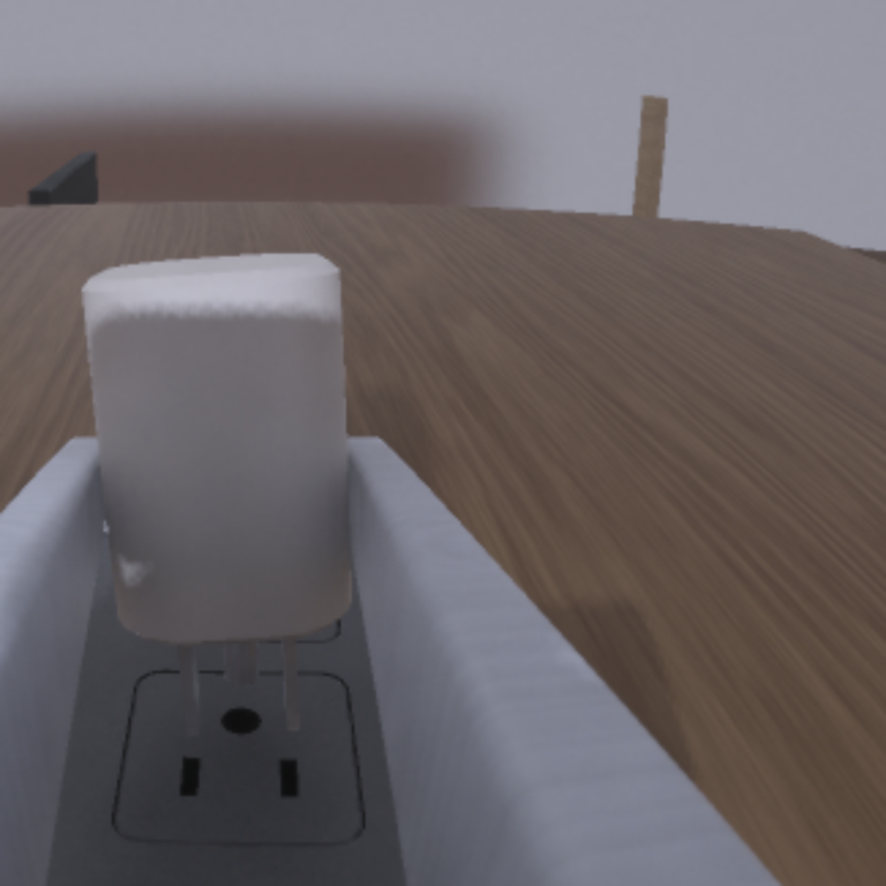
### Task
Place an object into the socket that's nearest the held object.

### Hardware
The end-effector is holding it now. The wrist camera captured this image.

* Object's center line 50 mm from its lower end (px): (215, 329)
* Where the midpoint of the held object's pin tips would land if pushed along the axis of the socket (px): (242, 724)
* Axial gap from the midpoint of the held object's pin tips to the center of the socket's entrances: 4.3 mm
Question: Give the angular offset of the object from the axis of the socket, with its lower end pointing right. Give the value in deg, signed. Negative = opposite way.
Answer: 4
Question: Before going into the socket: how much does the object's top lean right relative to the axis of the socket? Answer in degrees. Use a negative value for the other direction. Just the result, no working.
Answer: -4
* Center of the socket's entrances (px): (240, 750)
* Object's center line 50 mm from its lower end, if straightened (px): (246, 345)
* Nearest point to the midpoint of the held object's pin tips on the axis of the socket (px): (240, 726)
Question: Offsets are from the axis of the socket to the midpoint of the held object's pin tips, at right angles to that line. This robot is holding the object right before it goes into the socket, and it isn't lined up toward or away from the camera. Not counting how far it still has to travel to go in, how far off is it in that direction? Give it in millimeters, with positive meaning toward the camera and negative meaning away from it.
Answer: -5.1 mm
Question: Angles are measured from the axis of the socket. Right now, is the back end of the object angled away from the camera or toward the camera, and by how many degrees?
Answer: Away from the camera, 10 degrees
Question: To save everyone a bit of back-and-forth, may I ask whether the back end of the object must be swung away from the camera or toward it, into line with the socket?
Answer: Toward
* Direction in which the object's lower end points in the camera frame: [0.07, 0.97, 0.23]
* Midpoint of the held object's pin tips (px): (243, 701)
